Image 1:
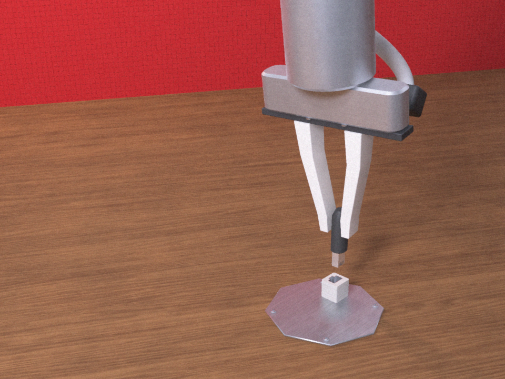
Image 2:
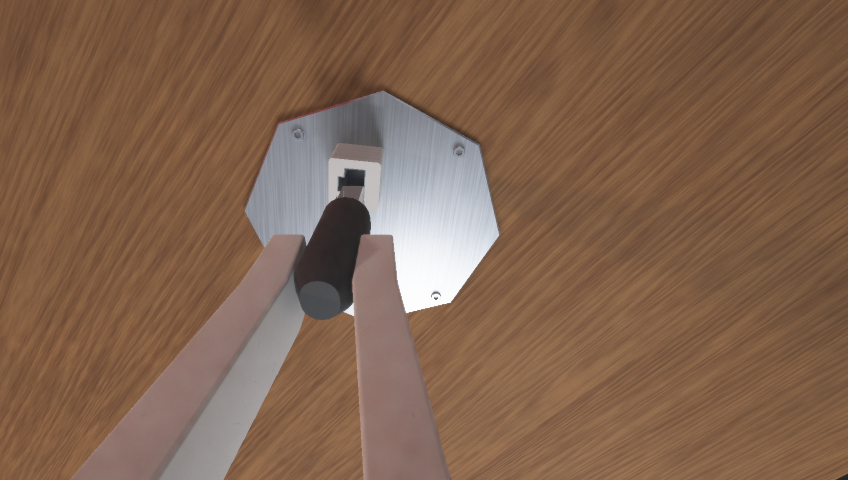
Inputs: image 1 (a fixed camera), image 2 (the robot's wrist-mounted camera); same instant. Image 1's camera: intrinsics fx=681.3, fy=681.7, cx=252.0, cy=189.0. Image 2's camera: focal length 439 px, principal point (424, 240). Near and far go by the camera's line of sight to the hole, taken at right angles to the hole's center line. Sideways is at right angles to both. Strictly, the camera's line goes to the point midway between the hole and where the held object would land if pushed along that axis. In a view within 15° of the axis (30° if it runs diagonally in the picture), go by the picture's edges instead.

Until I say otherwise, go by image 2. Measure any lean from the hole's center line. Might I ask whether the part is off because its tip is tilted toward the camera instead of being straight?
No

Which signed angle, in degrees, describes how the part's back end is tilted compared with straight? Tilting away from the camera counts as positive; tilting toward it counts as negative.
-2°

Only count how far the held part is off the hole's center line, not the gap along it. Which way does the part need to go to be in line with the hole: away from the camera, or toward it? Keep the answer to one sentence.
It needs to go away from the camera.

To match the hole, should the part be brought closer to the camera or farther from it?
Farther

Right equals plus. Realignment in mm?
-1.8 mm

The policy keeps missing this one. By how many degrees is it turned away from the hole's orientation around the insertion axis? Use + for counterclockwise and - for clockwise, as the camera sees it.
7°
